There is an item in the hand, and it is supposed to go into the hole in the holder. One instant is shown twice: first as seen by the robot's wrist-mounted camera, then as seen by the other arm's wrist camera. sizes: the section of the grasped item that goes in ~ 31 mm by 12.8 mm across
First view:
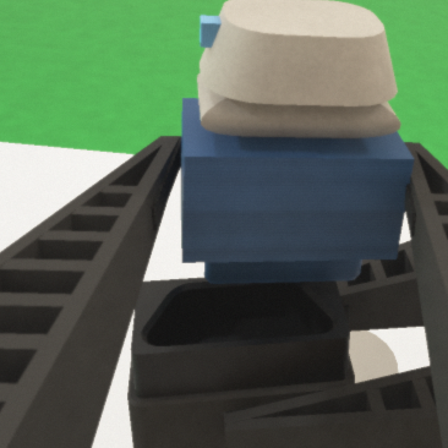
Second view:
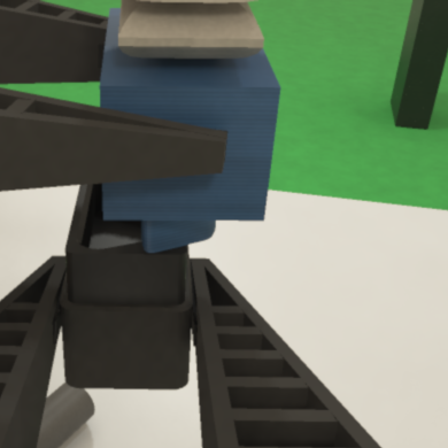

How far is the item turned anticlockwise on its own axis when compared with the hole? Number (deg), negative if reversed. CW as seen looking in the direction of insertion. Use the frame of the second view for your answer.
1
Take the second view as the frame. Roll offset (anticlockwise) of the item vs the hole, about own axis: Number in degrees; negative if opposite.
1
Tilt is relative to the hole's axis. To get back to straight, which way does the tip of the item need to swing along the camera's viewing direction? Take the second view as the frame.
Toward the camera
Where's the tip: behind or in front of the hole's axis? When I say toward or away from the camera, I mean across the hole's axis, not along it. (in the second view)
in front
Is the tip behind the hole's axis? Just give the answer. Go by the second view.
no
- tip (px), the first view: (279, 264)
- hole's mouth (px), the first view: (240, 308)
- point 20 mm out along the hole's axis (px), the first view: (238, 220)
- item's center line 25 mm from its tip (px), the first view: (290, 154)
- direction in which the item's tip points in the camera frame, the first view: [-0.11, 0.89, 0.44]
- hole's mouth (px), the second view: (129, 204)
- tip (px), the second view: (176, 209)
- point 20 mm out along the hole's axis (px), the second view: (129, 105)
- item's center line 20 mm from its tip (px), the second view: (180, 106)
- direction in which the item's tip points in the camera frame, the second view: [-0.01, 0.82, 0.58]
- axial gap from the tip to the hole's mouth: 3.3 mm
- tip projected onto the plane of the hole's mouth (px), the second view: (175, 225)
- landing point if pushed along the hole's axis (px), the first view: (279, 277)
